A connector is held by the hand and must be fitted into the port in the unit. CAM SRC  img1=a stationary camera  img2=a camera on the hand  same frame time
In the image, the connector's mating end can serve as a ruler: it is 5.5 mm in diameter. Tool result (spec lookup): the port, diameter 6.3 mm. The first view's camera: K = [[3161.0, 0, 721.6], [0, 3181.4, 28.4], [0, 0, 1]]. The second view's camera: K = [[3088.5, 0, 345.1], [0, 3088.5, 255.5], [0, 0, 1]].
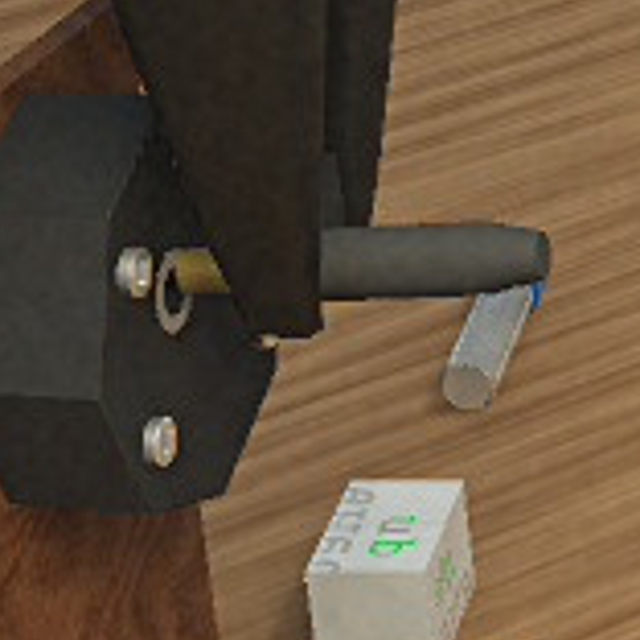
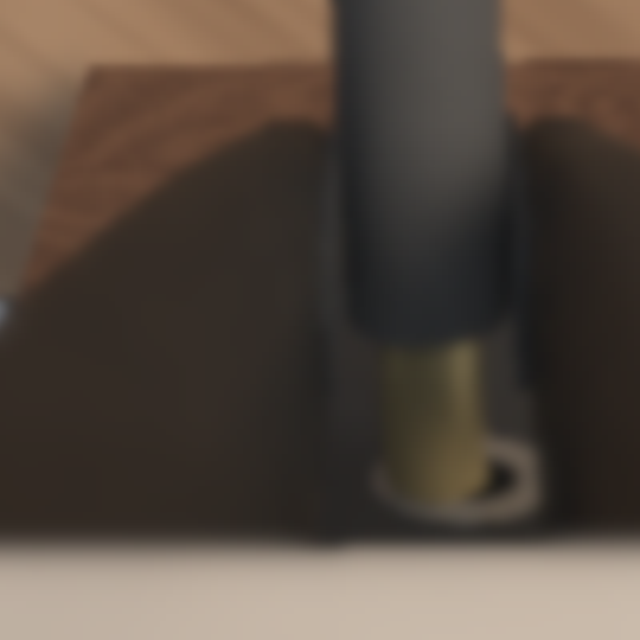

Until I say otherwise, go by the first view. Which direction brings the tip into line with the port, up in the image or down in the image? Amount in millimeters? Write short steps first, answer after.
Tip at [180, 271], port at [174, 290]
Gap along the axis ≈ 0.3 mm
Pushed straight in, it lands at [178, 271]
Its miss has a component of 19.4 px up in the image
Scale that way ≈ 8.3 px/mm
Offset = 19.4 / 8.3 = 2.3 mm
So: Down, 2.3 mm
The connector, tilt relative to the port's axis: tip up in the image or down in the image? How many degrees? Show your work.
Tip at [180, 271]
30 mm back along its center line: [409, 261]
If it were straight, that would be at [410, 283]
The difference has a component of 22.1 px up in the image
At about 8.47 px/mm, that's 22.1 / 8.47 = 2.6 mm
Its back end leans asin(2.6 / 30) = 5° that way, so its tip points down in the image
So: Down, 5°
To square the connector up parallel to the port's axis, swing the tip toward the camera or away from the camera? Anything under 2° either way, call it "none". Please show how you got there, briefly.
If it were straight, the connector would be seen about 65° from end-on
It's seen about 64° from end-on
Its back end leans 65 - 64 = 1° toward the camera, so its tip points away from the camera
So: none
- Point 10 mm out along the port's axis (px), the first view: [250, 294]
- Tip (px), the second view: [436, 488]
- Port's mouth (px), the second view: [465, 478]
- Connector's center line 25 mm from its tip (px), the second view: [417, 66]
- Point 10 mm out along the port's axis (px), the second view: [464, 311]
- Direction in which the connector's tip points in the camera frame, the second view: [0.05, 0.89, 0.45]
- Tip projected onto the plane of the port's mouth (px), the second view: [436, 493]
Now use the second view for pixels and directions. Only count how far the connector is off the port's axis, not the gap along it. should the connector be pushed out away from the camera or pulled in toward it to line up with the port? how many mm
pushed out away from the camera, 1.8 mm
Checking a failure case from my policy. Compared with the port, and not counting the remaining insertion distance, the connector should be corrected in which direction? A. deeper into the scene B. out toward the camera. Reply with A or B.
A
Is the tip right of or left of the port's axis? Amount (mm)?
Left, 1.6 mm
